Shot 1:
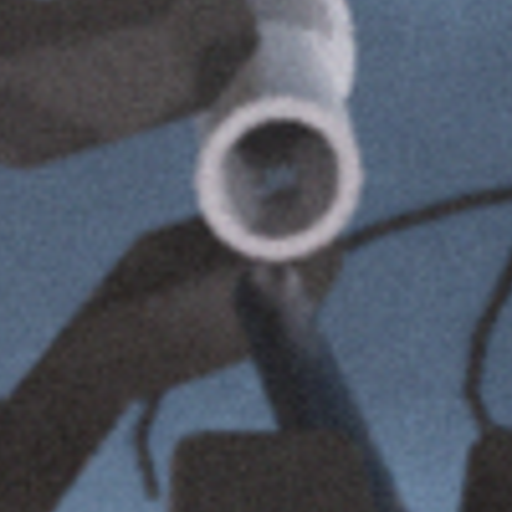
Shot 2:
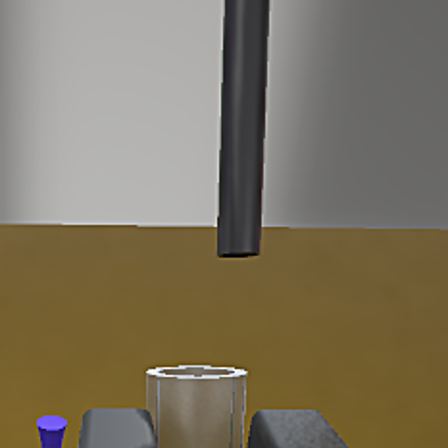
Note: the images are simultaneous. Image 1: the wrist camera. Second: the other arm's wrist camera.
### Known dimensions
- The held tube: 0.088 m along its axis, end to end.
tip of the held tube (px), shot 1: (267, 296)
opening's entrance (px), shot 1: (278, 179)
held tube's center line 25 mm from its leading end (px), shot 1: (308, 397)
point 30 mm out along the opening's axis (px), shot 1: (291, 284)
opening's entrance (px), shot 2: (195, 371)
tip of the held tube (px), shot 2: (238, 255)
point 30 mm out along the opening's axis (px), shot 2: (203, 150)
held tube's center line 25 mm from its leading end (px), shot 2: (244, 57)
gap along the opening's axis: 16.1 mm
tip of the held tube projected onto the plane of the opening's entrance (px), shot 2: (232, 373)
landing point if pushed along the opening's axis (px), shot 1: (262, 240)
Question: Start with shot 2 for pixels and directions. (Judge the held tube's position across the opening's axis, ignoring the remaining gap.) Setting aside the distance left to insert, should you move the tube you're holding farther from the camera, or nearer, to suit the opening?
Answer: Farther
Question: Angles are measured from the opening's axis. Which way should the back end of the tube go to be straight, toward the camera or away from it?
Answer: Toward the camera, by 5°.
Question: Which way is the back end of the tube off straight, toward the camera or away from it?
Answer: Away from the camera, by 5°.
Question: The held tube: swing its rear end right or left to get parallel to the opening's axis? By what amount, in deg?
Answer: right, 1°
